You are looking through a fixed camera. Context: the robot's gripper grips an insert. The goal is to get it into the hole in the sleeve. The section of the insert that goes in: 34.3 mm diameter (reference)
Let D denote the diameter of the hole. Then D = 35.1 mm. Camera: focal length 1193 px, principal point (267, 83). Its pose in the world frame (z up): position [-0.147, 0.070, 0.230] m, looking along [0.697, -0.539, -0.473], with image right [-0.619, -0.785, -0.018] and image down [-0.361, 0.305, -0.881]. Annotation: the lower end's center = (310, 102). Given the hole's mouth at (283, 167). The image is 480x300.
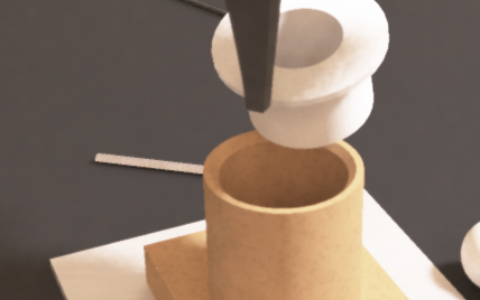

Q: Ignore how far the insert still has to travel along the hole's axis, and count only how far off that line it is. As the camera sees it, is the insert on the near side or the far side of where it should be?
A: the far side
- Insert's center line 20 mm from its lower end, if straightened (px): (310, 36)
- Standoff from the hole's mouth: 11.4 mm
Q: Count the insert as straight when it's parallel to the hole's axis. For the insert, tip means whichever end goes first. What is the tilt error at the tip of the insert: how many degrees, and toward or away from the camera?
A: 16° away from the camera
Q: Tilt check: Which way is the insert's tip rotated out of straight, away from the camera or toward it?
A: The tip is rotated 16° away from the camera.
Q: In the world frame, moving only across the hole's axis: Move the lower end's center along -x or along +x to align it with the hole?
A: -x
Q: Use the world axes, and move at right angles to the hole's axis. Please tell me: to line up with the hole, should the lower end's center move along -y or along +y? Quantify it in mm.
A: +y, 15.7 mm
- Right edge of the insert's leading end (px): (372, 96)
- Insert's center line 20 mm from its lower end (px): (301, 49)
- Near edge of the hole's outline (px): (282, 204)
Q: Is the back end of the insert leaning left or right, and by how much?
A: Left, 7°
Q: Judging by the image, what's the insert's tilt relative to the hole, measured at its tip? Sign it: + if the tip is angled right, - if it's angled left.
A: 7°
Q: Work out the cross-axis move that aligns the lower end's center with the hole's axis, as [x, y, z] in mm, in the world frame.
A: [-7.3, 15.7, 0.0]
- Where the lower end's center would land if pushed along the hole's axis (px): (310, 137)
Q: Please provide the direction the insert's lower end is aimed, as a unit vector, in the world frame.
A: [0.13, -0.28, -0.95]
